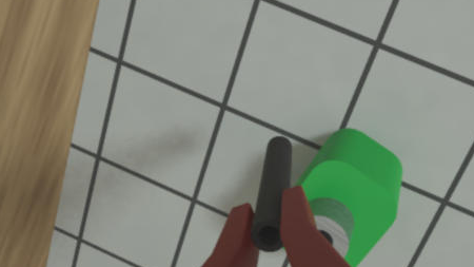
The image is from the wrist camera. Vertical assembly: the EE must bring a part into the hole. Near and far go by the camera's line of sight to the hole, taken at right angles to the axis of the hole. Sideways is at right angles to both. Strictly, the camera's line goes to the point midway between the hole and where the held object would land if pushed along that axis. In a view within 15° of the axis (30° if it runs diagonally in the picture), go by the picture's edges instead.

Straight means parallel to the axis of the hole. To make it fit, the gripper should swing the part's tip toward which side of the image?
Right
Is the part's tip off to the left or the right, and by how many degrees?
The left, 10°
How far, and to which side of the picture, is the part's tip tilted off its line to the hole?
10° to the left
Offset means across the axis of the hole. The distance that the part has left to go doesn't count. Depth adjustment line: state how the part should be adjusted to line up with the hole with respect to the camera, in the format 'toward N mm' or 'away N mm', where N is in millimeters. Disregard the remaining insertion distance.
away 29.1 mm
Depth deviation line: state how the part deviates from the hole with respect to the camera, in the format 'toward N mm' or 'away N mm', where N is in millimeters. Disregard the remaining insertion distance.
toward 29.1 mm
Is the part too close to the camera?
Yes.
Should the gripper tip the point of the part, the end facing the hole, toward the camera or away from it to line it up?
Toward the camera
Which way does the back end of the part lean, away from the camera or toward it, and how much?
Toward the camera, 9 degrees.
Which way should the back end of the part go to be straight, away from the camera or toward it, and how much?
Away from the camera, 9 degrees.
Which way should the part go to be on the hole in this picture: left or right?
right
